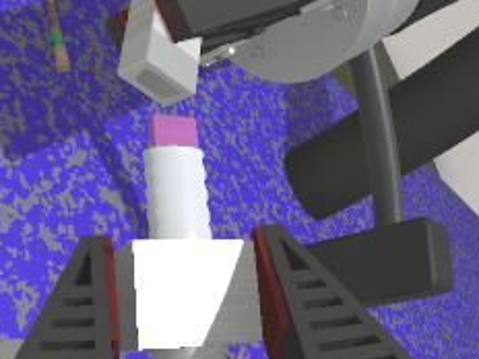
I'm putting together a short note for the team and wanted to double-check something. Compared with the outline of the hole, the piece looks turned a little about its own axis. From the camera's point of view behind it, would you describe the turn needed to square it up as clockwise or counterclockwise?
Clockwise

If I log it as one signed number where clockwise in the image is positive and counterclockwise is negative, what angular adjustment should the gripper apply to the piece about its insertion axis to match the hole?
23°

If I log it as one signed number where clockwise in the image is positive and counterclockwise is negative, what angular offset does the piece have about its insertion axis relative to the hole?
-23°

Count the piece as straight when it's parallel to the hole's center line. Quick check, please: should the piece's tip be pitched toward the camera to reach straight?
No

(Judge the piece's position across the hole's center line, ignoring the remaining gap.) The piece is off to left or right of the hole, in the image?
Right

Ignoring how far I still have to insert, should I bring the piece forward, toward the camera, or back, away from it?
I should bring it forward.

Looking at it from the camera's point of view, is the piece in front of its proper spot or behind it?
behind

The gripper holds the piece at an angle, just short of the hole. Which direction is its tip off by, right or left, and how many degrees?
Left, 13 degrees

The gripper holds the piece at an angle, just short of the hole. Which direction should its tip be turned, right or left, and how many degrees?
Right, 13 degrees
